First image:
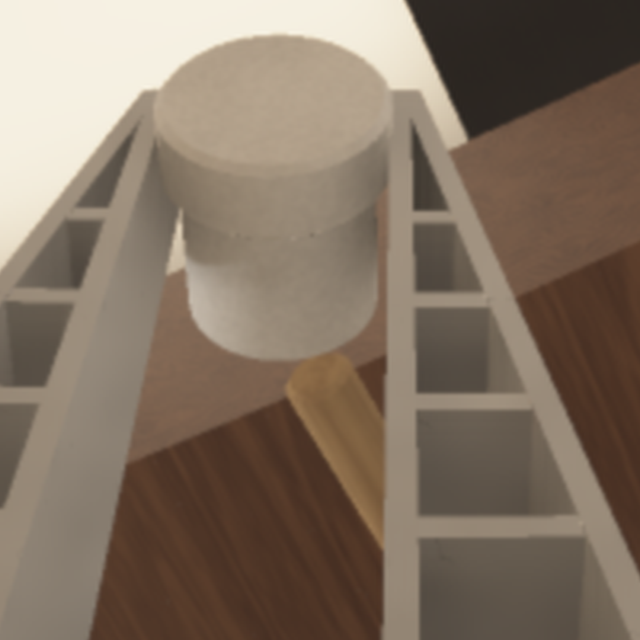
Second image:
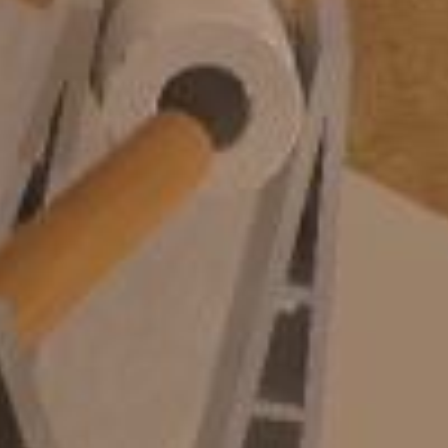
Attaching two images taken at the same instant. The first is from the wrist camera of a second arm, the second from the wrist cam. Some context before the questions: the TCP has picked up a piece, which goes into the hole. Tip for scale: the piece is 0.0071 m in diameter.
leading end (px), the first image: [315, 373]
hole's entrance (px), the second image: [203, 110]
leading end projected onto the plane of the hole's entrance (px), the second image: [172, 109]
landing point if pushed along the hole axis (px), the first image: [312, 300]
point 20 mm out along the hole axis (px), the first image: [291, 439]
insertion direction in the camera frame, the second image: [-0.02, -0.36, 0.93]
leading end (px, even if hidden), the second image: [177, 147]
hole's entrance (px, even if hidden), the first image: [283, 298]
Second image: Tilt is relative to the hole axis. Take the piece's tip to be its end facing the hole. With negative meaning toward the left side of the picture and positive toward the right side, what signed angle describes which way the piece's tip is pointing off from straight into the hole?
+23°
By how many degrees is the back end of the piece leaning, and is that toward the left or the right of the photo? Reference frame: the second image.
23°, toward the left.
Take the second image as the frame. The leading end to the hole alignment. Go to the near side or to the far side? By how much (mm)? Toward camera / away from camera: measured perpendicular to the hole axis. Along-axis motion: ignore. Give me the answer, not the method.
far side, 1 mm
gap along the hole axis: 10 mm
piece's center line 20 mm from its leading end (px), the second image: [88, 228]
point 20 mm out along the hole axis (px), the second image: [217, 190]
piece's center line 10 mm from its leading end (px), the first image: [356, 441]
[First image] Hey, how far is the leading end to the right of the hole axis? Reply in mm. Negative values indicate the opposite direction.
+3
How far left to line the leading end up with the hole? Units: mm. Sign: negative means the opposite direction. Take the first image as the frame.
+3
